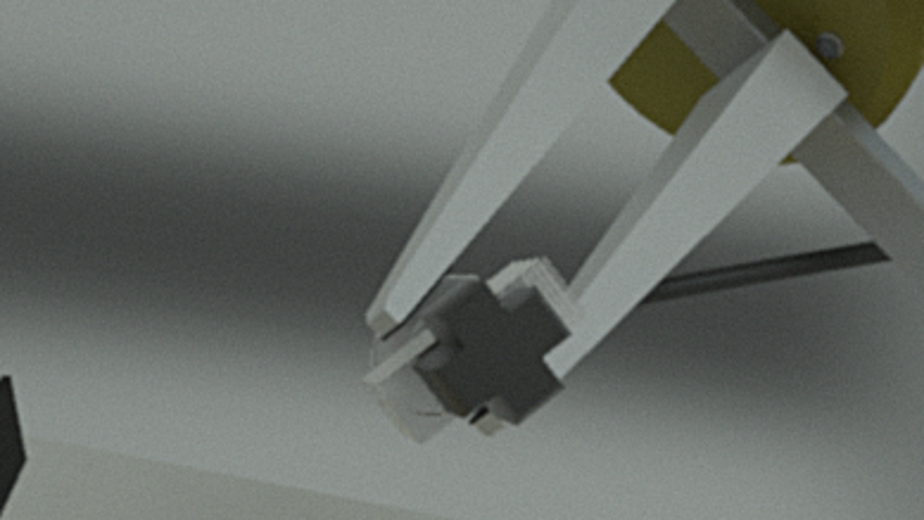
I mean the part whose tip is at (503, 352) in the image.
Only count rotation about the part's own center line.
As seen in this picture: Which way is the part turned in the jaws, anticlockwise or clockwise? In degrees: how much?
clockwise, 9°
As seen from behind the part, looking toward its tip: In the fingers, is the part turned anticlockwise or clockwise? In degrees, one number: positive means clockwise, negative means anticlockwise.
-9
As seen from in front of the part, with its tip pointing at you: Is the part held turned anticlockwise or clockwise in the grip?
clockwise
